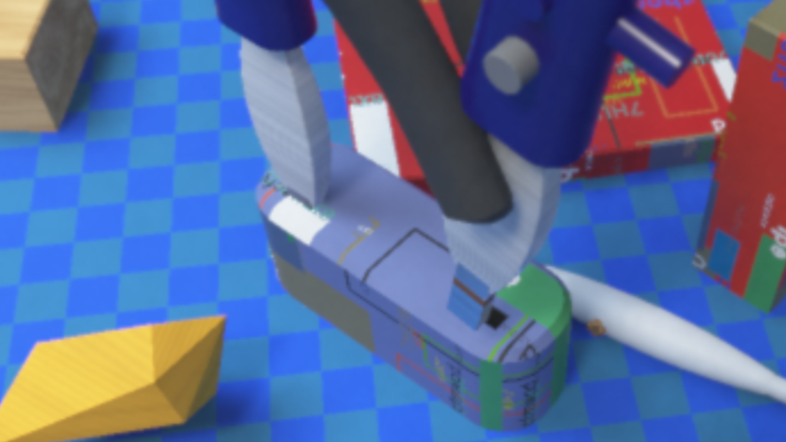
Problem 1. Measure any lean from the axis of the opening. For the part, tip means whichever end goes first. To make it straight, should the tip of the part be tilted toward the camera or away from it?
The tip should be tilted 10° toward the camera.
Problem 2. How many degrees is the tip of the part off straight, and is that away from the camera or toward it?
10°, away from the camera
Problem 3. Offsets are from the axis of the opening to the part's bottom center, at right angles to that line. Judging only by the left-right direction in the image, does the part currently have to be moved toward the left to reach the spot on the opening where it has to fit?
No
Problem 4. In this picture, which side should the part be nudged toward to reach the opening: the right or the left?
It should be nudged toward the right.
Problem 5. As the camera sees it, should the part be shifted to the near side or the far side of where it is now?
the far side
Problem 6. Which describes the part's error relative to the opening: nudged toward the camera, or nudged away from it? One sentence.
It's nudged toward the camera.
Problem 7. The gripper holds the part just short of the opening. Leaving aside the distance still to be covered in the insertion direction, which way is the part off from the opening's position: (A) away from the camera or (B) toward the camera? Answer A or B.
B
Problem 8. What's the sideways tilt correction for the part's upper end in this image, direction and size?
Left, 8°
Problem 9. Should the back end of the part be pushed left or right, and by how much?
Left, 8°
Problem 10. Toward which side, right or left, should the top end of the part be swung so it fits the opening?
left
